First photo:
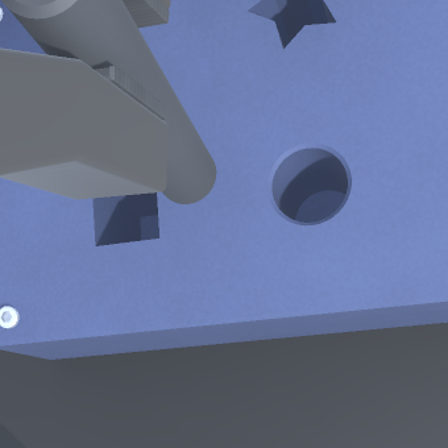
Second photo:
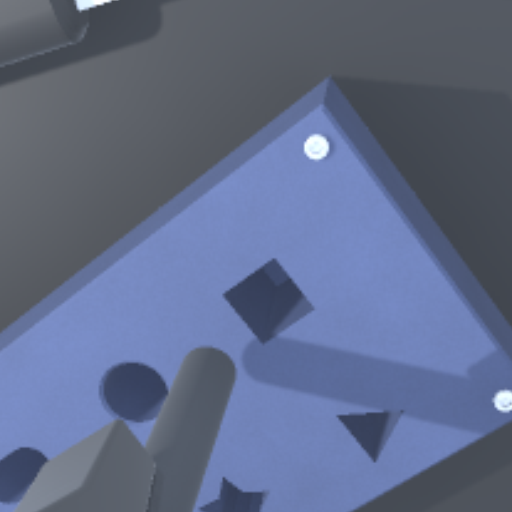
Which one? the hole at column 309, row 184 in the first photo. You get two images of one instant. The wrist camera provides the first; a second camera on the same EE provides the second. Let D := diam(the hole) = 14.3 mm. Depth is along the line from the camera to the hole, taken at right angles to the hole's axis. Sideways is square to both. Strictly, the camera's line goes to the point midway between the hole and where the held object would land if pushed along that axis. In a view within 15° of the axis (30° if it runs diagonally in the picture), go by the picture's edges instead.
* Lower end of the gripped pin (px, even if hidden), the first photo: (187, 176)
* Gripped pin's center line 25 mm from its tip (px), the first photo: (156, 131)
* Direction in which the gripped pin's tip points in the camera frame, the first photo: [0.23, 0.08, 0.97]
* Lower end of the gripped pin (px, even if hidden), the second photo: (209, 369)
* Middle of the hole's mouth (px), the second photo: (134, 394)
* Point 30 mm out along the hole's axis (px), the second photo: (97, 470)
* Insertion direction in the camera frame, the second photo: [0.12, -0.41, 0.90]
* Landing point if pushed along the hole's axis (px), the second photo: (216, 349)
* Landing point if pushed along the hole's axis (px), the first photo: (199, 188)
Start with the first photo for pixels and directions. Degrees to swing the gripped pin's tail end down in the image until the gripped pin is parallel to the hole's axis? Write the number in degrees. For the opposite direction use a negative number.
1
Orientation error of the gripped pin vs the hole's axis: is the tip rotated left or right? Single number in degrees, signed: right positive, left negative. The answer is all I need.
-3
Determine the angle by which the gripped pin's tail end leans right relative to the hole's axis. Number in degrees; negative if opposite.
3
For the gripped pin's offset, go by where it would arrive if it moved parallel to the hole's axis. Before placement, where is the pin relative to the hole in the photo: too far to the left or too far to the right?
It's too far to the left.
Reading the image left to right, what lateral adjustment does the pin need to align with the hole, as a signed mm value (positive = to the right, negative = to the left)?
+21 mm
